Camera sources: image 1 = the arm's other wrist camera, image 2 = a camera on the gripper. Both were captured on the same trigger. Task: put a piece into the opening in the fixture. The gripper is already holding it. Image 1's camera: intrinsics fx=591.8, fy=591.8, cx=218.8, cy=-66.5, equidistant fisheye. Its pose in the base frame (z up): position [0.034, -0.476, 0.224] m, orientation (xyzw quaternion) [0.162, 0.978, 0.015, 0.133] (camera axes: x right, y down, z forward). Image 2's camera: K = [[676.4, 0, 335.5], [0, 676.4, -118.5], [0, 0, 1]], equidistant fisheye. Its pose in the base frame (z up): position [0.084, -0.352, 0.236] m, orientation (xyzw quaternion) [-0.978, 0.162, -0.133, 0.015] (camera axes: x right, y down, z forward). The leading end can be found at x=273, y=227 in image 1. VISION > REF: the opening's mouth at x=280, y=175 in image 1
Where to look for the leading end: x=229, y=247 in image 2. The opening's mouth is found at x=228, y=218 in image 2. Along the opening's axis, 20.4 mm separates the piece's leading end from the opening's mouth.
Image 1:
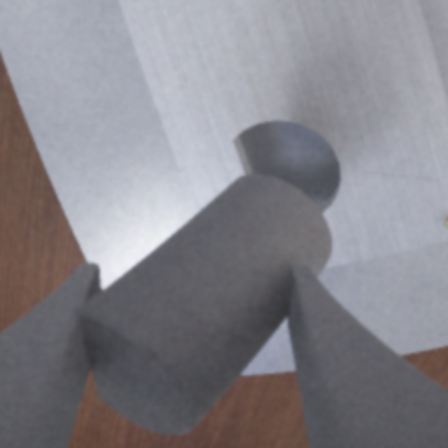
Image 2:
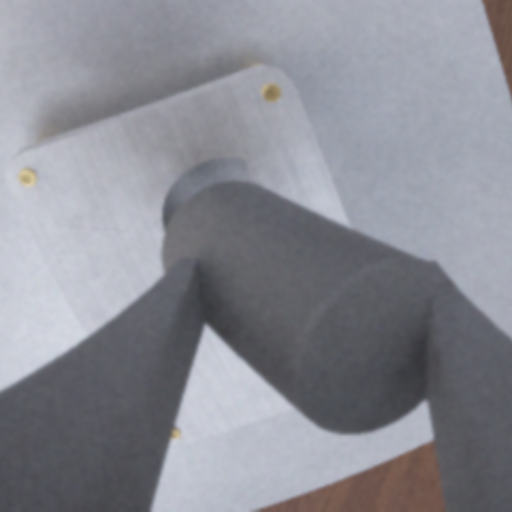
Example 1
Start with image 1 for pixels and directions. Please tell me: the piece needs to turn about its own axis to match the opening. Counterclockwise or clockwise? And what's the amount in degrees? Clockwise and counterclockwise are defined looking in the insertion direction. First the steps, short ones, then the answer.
Across its leading end, its midline runs from x=233, y=215 to x=317, y=240
Matched to the opening, that would run from x=235, y=227 to x=315, y=227
So it's rolled about 19° clockwise
So: 19° counterclockwise
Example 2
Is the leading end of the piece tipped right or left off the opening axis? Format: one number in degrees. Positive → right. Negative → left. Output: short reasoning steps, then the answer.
Leading end at x=273, y=227
50 mm back along its center line: x=122, y=377
If it were straight, that would be at x=212, y=392
The difference has a component of 91.4 px left
At about 6.48 px/mm, that's 91.4 / 6.48 = 14.1 mm
Its tail end leans asin(14.1 / 50) = 16° that way, so its leading end points right
So: 16
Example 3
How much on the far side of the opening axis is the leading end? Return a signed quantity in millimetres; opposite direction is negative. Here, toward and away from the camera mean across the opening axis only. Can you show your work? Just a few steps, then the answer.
Image 1: leading end at x=273, y=227, opening at x=280, y=175
Image 2: leading end at x=229, y=247, opening at x=228, y=218
Let g be the gap along the axis, d the offset away from image 1's camera, and s the offset to the right in image 1
s ≈ 2.5 mm
In image 1 it looks 11.6 mm out along the axis: 0.48 g + 0.88 d - 0.02 s = 11.6
In image 2 it looks 5.8 mm out along the axis: 0.42 g - 0.82 d - 0.4 s = 5.8
Solving: g = 20.4 mm, d = 2.1 mm
So: 2.1
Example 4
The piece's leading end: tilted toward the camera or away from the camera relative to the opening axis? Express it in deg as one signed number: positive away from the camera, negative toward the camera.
-10
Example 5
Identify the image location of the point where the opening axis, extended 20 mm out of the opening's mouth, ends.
x=265, y=215
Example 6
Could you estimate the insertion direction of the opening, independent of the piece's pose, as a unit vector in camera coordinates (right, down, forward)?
[0.26, -0.07, 0.96]
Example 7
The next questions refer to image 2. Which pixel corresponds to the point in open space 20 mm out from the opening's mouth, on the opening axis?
x=239, y=257
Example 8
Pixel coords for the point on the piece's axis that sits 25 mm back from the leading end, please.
x=292, y=292
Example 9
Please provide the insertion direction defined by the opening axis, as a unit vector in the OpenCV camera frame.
[-0.26, 0.07, 0.96]
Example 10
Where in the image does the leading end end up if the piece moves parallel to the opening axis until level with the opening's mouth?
x=219, y=208
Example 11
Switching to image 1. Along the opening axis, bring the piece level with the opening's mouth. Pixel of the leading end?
x=288, y=185
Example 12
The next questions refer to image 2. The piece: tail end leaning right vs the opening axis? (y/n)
yes
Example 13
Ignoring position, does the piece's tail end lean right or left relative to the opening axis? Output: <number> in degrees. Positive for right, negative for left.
19
